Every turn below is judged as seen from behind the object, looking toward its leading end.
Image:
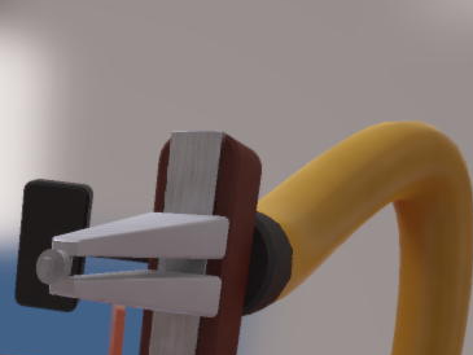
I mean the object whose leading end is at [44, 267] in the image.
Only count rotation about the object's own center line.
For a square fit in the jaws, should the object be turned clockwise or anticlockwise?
Clockwise
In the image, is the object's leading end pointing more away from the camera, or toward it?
Toward
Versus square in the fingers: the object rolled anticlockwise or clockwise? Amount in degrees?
Anticlockwise, 6°
